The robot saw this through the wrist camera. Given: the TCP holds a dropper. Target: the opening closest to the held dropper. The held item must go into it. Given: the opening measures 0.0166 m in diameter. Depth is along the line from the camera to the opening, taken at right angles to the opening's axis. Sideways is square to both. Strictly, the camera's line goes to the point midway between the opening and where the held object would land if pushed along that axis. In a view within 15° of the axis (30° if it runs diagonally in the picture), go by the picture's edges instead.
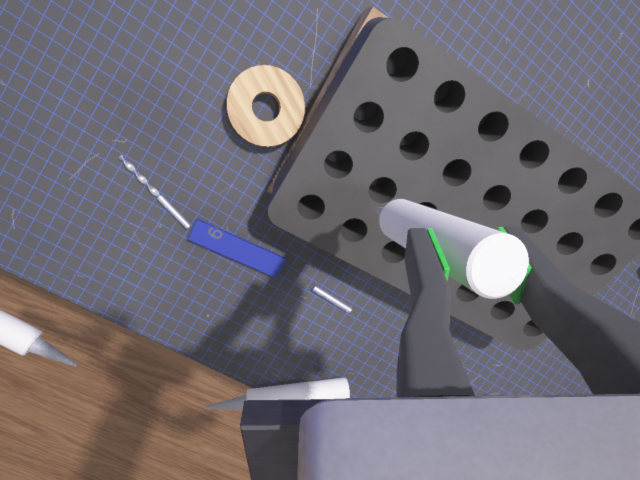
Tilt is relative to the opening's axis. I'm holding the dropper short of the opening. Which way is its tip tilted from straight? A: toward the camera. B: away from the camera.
B
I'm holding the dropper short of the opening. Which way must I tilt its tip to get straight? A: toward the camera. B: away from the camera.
A
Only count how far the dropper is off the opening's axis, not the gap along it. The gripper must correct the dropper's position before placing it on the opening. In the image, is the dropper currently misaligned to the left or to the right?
To the left
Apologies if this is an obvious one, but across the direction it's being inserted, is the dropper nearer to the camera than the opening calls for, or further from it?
nearer
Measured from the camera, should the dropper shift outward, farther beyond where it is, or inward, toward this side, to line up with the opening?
Outward
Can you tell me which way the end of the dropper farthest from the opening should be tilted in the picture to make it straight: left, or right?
Left
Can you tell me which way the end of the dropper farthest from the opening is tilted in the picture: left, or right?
Right
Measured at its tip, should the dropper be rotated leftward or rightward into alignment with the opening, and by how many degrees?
Rightward, 14°
